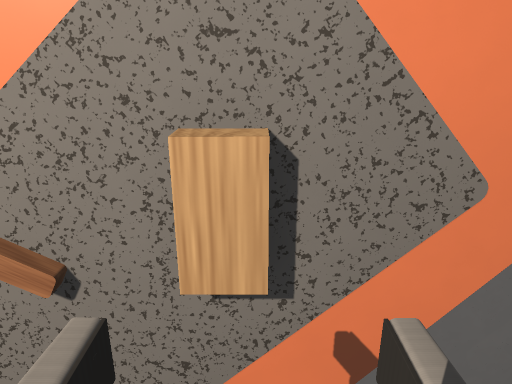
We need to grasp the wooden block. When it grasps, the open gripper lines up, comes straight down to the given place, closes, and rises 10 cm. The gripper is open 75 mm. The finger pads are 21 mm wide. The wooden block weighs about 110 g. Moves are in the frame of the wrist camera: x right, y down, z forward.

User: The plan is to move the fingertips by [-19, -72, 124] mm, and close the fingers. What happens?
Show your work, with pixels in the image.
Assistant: Open fingertips: [158, 146] and [281, 147]
Their height above the table: 13 mm
Way in: clear.
The fingers overlap it by 17 mm from their tips.
Width at the pads: 56 mm
Once gripped, the pads press on it head-on.
Weight: about 110 g
Center of mass: [223, 212], 45 mm horizontally from the middle of where it's gripped
The pads can hold that.
Answer: It's held firmly, and lifts cleanly.

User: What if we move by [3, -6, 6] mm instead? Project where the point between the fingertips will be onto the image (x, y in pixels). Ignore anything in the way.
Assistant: [254, 321]
